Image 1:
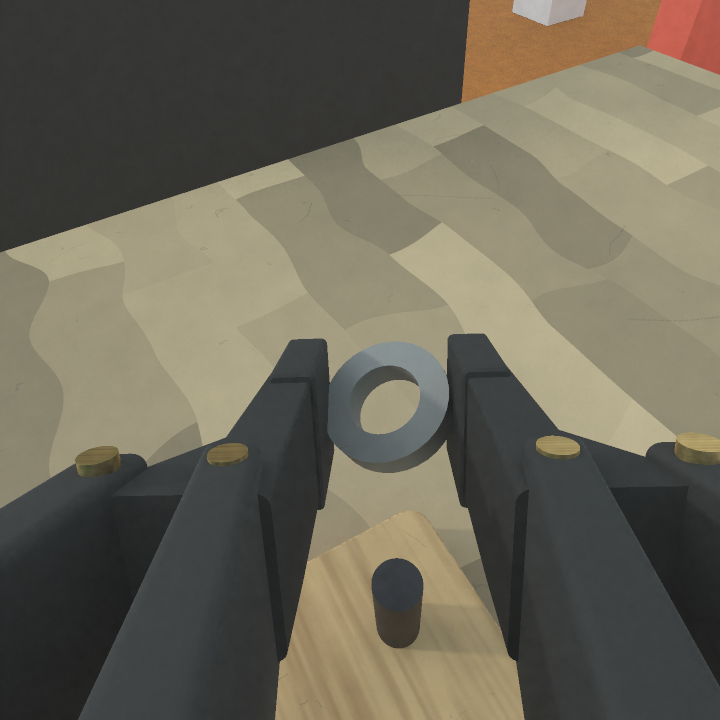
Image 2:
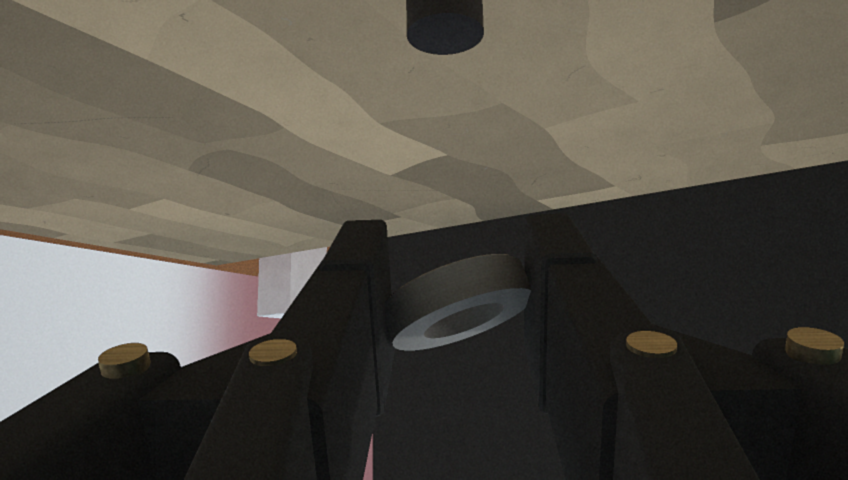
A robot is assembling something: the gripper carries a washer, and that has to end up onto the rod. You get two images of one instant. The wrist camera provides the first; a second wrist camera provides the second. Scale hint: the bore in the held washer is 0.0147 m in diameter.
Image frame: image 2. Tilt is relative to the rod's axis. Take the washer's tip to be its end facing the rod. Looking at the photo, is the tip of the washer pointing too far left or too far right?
It's pointing too far left.
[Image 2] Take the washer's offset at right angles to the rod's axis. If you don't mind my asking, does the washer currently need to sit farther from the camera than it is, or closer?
closer
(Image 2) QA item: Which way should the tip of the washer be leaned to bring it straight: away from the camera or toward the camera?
The tip should be leaned 10.2° toward the camera.
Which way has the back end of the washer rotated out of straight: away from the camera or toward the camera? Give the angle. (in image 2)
Toward the camera, 10.2°
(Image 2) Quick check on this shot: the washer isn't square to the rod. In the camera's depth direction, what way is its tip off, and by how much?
Away from the camera, 10.2°
